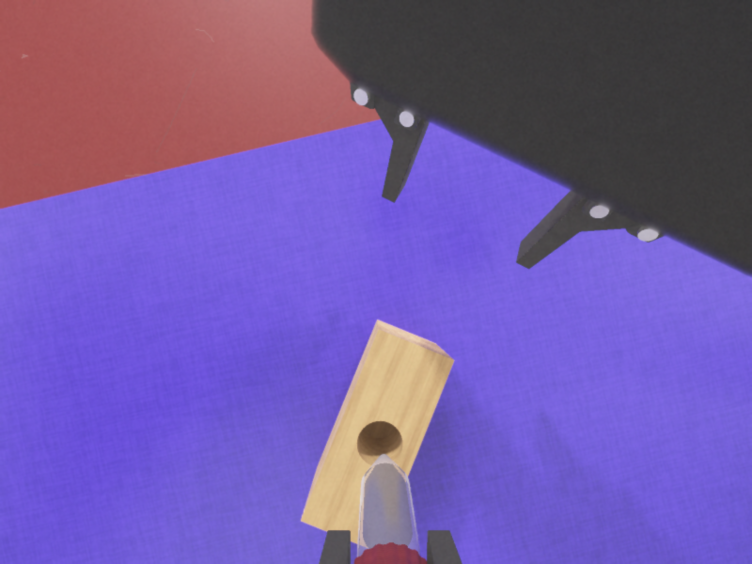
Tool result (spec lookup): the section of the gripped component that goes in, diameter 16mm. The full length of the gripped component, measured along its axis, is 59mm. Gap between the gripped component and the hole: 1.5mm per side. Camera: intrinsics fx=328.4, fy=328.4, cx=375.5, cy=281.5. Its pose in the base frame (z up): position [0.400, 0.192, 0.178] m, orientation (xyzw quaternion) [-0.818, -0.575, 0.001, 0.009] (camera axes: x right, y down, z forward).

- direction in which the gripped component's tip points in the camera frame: [-0.01, -0.08, 1.00]
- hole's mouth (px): (379, 444)
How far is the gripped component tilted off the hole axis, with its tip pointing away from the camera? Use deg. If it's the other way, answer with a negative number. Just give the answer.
-5
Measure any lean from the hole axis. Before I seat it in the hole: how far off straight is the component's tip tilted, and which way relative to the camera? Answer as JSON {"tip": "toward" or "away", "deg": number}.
{"tip": "toward", "deg": 5}
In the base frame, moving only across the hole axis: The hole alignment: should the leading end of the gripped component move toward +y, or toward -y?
-y
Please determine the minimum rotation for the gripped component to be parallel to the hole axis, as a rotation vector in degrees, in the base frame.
[-2, -5, 0]
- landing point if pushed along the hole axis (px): (382, 441)
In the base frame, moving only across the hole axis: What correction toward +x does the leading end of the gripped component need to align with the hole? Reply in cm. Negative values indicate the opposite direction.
0.04
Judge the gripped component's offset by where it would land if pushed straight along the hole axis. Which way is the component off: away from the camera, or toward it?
toward
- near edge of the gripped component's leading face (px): (383, 454)
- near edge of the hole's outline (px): (378, 420)
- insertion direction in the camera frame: [-0.01, 0.02, 1.00]
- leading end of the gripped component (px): (383, 459)
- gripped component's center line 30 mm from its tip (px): (387, 525)
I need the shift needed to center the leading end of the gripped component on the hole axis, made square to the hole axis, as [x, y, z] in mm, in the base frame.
[0.4, -1.4, 0.0]
